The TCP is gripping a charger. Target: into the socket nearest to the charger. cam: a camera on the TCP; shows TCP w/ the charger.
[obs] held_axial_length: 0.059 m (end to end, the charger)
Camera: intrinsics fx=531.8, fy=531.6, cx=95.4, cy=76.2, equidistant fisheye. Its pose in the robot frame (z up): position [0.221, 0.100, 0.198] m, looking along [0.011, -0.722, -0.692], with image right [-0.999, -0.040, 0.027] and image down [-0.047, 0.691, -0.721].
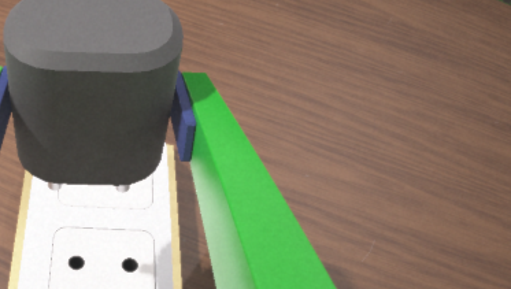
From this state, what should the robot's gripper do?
Shift the charger 0.6 cm to the right. Then push it straight in.
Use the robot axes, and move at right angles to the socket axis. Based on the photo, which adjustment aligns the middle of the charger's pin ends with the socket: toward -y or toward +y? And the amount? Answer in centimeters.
0.0 cm
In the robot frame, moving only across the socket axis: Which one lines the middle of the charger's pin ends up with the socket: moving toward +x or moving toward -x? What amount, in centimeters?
-x, 0.6 cm
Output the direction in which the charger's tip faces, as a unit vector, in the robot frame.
[0.00, 0.00, -1.00]
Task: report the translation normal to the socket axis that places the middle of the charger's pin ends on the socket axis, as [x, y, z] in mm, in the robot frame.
[-5.9, 0.5, 0.0]
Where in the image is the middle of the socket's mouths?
[103, 264]
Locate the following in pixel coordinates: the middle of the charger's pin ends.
[88, 186]
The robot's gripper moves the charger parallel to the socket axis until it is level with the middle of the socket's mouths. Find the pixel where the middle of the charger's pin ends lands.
[86, 262]
